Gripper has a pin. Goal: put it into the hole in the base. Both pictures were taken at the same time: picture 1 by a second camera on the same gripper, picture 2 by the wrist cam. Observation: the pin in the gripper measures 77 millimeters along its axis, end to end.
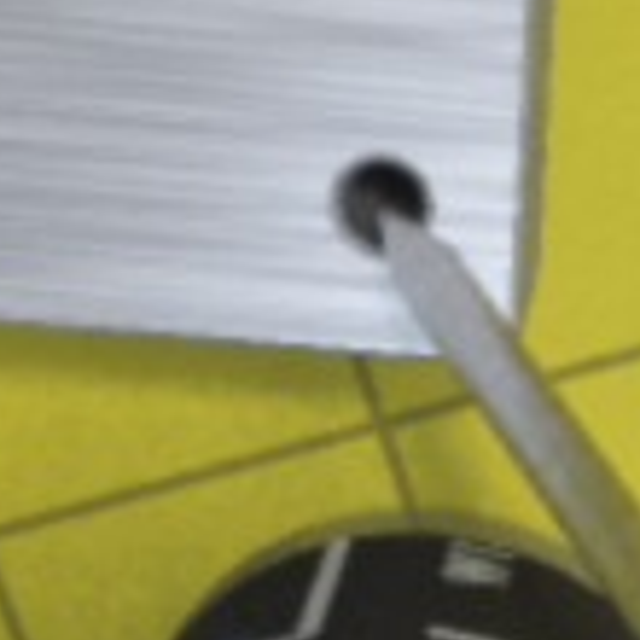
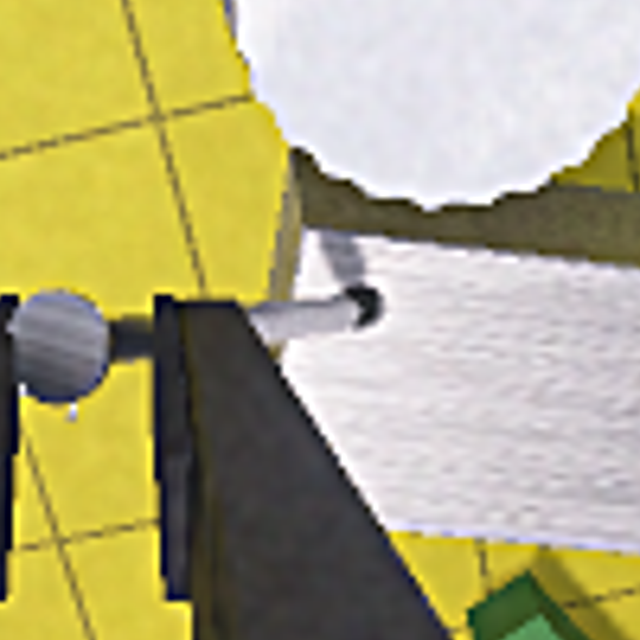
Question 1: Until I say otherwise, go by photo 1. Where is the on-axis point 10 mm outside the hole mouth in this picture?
(364, 245)

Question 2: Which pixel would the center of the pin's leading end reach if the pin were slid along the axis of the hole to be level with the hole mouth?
(385, 206)

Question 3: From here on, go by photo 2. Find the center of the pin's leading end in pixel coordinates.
(359, 311)

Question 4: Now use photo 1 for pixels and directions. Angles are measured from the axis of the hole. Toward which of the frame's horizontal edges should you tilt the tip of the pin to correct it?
Toward the bottom edge

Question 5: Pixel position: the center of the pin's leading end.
(383, 211)

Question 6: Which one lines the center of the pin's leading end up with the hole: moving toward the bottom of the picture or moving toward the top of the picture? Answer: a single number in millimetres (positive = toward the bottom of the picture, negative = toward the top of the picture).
0.0

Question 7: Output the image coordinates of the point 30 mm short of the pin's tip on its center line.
(580, 488)

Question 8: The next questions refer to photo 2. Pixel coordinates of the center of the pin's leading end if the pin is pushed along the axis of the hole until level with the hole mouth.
(358, 307)

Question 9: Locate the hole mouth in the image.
(360, 307)

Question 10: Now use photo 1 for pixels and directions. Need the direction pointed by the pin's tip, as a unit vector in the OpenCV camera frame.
[-0.48, -0.64, 0.59]

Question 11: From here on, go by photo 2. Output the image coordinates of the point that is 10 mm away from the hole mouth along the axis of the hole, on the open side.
(367, 343)

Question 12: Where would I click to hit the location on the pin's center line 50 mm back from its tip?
(189, 331)

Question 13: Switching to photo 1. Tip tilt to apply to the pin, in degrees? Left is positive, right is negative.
-26°

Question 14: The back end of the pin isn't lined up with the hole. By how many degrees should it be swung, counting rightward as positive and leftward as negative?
-26°

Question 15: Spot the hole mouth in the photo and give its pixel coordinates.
(381, 206)

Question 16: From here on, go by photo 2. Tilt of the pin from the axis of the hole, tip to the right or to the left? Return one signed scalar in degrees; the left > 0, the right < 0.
-20

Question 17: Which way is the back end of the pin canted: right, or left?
It's canted left.
